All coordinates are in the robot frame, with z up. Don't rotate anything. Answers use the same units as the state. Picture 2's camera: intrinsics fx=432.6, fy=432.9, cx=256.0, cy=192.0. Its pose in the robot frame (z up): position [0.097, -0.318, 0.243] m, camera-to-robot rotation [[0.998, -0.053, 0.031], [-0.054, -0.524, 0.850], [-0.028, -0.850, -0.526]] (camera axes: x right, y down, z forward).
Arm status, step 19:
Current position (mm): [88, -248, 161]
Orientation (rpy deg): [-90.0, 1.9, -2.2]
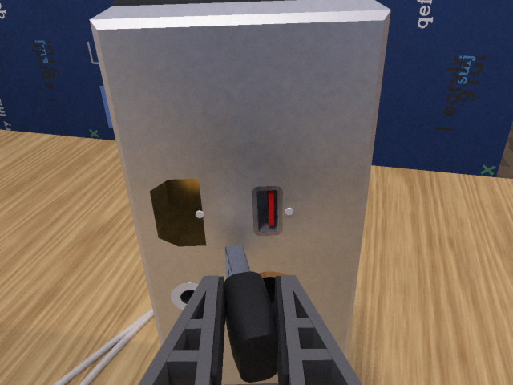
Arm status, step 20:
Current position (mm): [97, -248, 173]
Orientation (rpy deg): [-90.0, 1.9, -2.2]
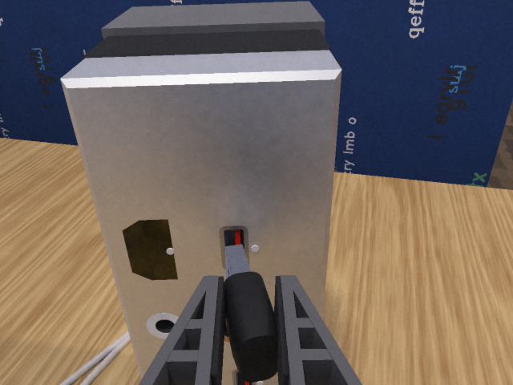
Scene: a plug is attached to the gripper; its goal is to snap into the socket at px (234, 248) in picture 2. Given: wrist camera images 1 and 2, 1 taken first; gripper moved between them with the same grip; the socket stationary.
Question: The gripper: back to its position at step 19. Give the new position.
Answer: [88, -248, 161]
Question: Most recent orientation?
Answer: [-90.0, 1.9, -2.2]
